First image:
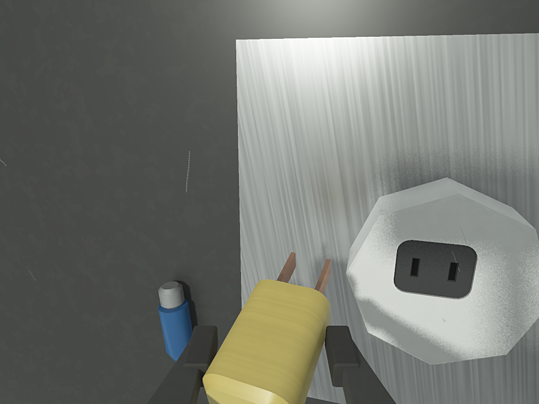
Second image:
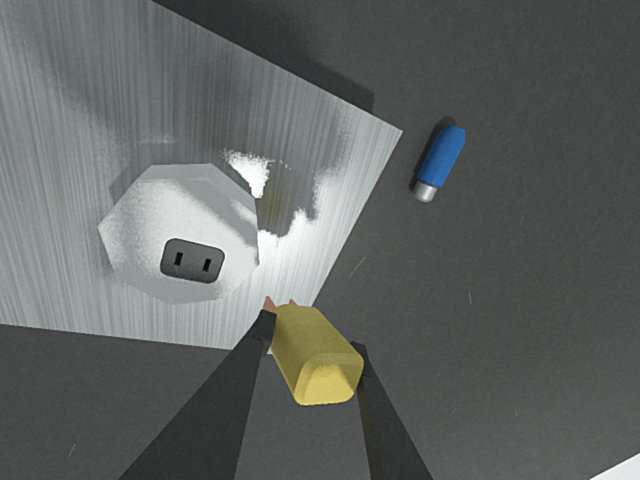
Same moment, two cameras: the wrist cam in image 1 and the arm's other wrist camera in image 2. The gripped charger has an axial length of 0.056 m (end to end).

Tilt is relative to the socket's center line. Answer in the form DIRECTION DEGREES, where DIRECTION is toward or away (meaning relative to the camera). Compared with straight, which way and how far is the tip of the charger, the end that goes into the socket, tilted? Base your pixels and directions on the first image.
toward 15
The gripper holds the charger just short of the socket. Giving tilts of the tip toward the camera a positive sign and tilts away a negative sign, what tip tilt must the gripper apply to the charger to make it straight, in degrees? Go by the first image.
-15°
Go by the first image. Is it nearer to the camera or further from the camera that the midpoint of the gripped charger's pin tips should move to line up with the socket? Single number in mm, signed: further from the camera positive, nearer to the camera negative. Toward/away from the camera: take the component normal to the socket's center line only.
6
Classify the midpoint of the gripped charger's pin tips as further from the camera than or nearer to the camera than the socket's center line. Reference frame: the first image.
Nearer
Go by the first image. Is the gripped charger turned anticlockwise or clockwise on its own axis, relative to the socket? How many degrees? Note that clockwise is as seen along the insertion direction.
0 degrees
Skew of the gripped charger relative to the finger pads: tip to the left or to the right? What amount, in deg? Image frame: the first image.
21 degrees right
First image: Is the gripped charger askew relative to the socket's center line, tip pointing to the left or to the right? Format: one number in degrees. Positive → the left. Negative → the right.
-8
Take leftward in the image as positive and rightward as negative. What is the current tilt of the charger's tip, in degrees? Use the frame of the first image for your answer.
-8°
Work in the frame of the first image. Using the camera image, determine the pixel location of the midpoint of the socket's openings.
(433, 269)
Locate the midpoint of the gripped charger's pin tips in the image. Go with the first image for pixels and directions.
(311, 261)
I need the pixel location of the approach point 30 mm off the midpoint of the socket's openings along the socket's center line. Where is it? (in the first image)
(447, 317)
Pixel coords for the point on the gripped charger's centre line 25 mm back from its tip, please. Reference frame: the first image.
(287, 315)
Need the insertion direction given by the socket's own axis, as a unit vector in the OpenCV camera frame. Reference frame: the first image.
[0.26, -0.29, 0.92]
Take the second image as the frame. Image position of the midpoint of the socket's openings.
(192, 262)
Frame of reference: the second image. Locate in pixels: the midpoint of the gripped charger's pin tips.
(277, 302)
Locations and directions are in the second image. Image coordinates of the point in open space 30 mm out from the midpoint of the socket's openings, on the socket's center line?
(181, 305)
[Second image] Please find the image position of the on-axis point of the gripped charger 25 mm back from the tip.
(296, 330)
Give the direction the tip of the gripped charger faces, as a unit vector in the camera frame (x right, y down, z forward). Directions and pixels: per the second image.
[-0.42, -0.25, 0.87]
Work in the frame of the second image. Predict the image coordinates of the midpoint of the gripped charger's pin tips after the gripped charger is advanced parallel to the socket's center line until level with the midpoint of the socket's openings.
(274, 286)
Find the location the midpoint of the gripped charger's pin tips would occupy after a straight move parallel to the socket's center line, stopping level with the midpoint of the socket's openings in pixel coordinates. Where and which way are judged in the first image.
(316, 246)
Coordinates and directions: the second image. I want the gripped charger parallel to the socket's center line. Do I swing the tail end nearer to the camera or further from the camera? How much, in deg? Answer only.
13 degrees further
